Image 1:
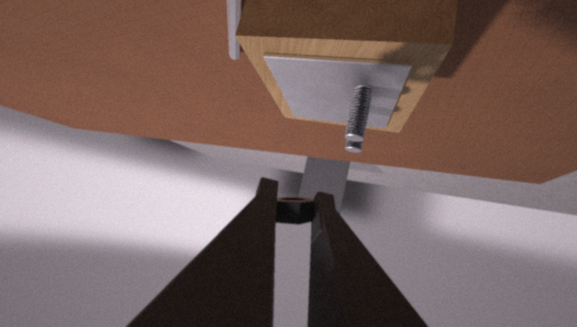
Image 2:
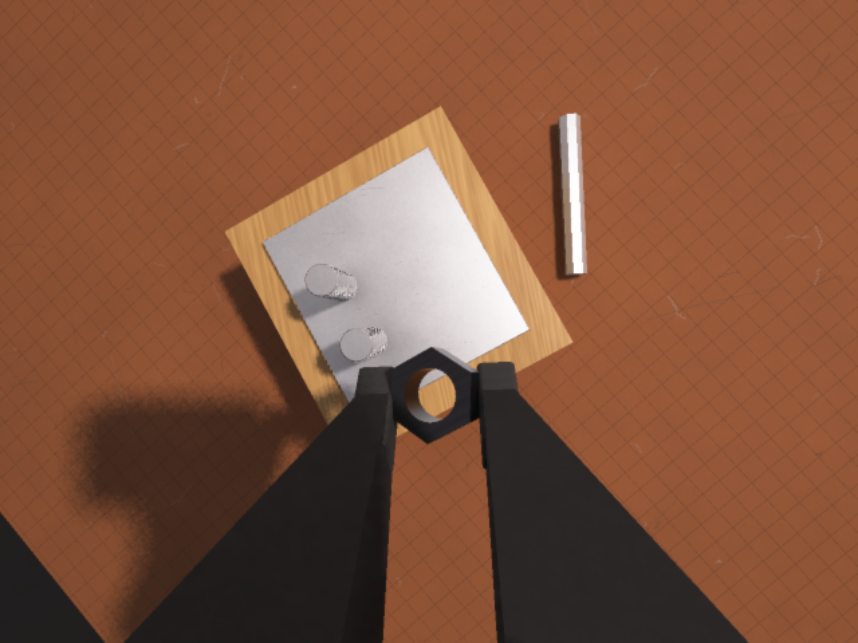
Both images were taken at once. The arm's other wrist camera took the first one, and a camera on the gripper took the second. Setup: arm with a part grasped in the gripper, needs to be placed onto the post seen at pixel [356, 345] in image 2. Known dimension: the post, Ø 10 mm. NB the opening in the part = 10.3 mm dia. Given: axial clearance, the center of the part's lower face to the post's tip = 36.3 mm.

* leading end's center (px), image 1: (292, 199)
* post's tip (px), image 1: (354, 138)
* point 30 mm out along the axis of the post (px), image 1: (342, 197)
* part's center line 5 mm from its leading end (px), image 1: (292, 211)
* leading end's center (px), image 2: (441, 393)
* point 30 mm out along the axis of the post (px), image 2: (326, 351)
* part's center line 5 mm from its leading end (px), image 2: (434, 394)
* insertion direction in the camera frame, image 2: [0.07, 0.00, 1.00]
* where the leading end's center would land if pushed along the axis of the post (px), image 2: (447, 374)
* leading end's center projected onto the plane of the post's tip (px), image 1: (311, 117)
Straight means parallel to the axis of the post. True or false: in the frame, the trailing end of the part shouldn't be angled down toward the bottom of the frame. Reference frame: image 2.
False
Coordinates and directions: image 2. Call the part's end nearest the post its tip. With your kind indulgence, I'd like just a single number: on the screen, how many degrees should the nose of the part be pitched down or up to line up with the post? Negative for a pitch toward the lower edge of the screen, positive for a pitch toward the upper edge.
+5°
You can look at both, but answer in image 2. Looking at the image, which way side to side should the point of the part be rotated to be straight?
Left
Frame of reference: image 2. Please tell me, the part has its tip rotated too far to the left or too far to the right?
Too far to the right.
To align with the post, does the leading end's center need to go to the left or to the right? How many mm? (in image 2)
26 mm left
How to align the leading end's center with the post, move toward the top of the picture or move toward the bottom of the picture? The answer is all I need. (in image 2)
up
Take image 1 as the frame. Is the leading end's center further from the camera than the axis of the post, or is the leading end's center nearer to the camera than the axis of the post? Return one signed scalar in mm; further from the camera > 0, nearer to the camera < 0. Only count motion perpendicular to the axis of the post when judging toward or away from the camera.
-17
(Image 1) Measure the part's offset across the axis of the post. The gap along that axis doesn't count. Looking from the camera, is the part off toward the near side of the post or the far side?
Near side
